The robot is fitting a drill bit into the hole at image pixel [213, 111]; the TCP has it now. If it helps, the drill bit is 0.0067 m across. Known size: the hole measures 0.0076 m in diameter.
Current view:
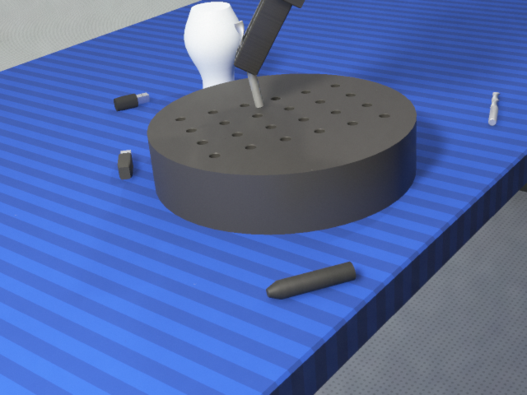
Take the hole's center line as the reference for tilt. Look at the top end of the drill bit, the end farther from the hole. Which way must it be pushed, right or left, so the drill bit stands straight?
Right
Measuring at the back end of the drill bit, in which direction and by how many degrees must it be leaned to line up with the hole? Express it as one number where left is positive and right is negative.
-9°
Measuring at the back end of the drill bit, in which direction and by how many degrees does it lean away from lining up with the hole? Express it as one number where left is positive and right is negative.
+9°
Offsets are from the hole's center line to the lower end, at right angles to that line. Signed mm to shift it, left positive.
35.9 mm
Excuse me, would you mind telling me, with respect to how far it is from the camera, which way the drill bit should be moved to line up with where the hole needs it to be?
Farther from the camera
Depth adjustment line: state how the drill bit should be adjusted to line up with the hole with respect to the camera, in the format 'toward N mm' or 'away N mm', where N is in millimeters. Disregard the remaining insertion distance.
away 3.3 mm
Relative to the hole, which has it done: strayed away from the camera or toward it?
toward
